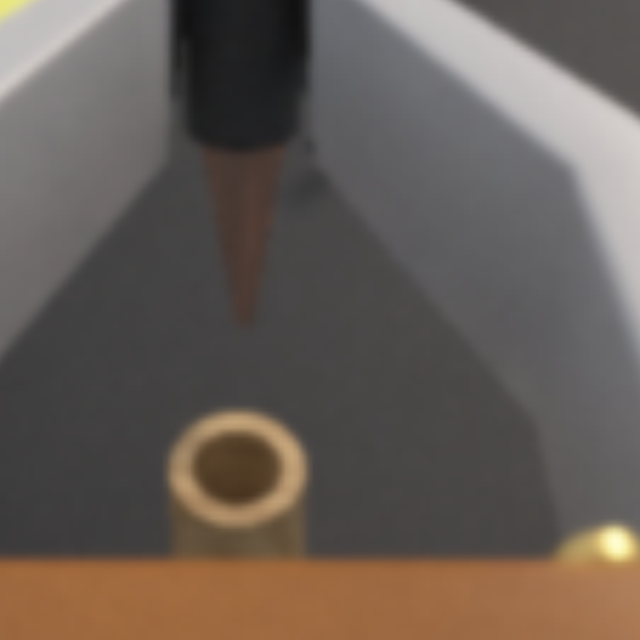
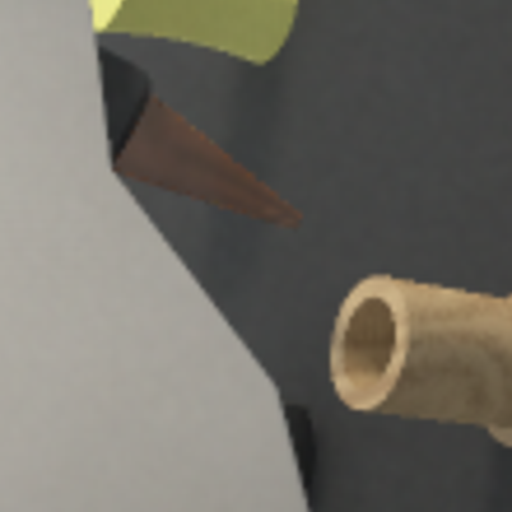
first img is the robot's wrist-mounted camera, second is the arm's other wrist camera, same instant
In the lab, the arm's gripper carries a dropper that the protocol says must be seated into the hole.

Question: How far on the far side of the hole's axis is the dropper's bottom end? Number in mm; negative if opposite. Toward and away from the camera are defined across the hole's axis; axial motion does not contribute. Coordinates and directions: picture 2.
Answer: 6.6

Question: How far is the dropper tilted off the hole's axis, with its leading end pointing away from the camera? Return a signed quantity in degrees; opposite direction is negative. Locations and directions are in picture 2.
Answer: -13.3

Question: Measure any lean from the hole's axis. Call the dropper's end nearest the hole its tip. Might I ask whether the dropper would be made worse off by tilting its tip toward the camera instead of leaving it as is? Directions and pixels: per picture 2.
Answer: Yes

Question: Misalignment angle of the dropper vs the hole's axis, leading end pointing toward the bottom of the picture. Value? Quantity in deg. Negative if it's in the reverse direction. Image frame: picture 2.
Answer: 16.7

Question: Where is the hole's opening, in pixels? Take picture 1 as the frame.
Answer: [237, 466]

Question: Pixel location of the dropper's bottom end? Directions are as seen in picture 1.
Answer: [244, 323]

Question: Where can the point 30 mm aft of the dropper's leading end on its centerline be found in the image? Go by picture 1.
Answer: [241, 44]

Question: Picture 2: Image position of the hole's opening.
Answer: [368, 343]

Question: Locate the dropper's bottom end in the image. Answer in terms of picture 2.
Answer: [297, 222]

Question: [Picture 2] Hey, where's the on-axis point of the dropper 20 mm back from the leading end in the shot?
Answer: [127, 130]

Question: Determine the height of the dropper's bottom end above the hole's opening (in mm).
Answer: 6.9 mm

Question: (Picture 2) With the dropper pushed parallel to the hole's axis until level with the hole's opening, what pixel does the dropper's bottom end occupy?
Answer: [353, 233]

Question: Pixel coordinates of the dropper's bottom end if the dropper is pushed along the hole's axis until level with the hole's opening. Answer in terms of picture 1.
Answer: [244, 371]
